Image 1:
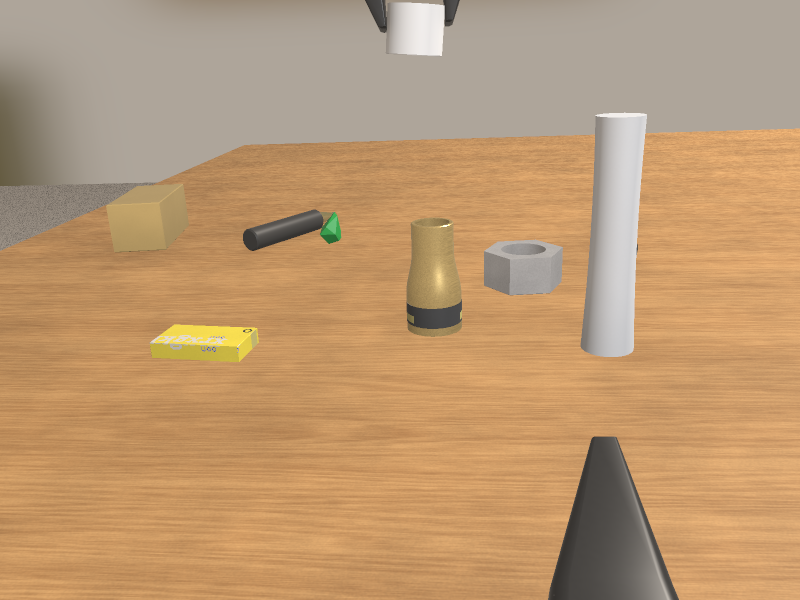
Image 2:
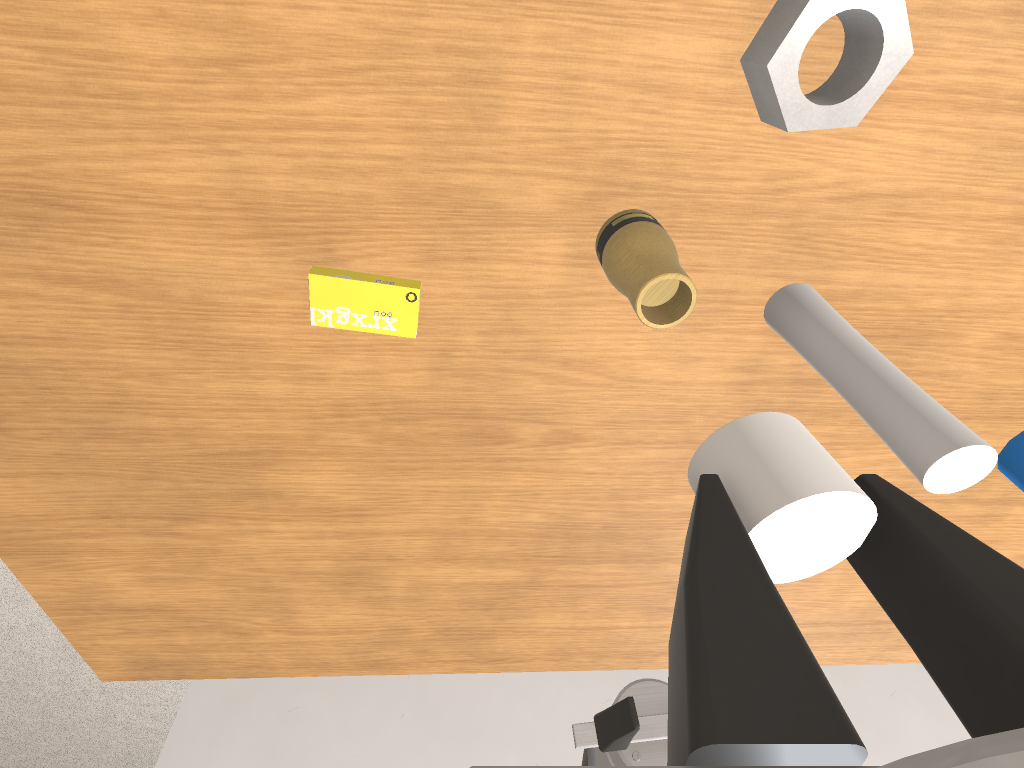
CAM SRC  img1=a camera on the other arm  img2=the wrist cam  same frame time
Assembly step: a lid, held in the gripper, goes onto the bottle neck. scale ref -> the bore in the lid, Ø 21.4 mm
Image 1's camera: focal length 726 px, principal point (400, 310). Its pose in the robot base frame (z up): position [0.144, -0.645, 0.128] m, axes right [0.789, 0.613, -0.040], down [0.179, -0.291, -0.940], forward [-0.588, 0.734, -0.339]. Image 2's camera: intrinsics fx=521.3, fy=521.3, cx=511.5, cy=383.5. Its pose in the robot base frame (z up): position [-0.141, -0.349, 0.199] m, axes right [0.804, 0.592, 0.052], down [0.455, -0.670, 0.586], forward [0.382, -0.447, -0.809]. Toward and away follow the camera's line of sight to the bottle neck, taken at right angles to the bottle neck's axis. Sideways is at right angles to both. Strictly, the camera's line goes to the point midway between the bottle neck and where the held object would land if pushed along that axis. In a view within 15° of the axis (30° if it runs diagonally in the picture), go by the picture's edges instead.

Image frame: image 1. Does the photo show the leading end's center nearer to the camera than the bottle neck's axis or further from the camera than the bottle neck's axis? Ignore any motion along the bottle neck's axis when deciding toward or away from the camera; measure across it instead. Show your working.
Image 1: leading end at (413, 55), bottle neck at (432, 222)
Image 2: leading end at (746, 458), bottle neck at (666, 302)
Let g be the gap along the axis, d the offset away from image 1's camera, and s the offset to the right in image 1
s ≈ -6.0 mm
In image 1 it looks 72.2 mm out along the axis: 0.97 g + 0.22 d = 72.2
In image 2 it looks 35.1 mm out along the axis: 0.54 g - 0.67 d + 0.5 s = 35.1
Solving: g = 73.8 mm, d = 2.6 mm
=> Further
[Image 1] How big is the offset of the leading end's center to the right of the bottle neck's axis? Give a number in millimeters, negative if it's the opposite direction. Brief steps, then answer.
Leading end at (413, 55), bottle neck at (432, 222)
Gap along the axis ≈ 73.5 mm
Pushed straight on, it lands at (419, 221)
Its miss has a component of 12.9 px to the left
Scale that way ≈ 2.15 px/mm
Offset = 12.9 / 2.15 = 6.0 mm
=> -6.0
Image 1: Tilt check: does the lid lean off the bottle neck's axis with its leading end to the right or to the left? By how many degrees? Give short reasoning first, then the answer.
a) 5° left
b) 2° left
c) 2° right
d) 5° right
Leading end at (413, 55)
20 mm back along its center line: (416, 5)
If it were straight, that would be at (412, 5)
The difference has a component of 4.1 px to the right
At about 2.36 px/mm, that's 4.1 / 2.36 = 1.7 mm
Its back end leans asin(1.7 / 20) = 5° that way, so its leading end points to the left
=> a
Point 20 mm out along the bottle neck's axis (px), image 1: (430, 179)
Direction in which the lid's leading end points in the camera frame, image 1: [-0.05, 0.94, 0.34]
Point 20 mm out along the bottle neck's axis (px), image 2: (686, 334)
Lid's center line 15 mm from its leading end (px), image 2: (788, 517)
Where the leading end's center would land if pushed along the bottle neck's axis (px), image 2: (649, 294)
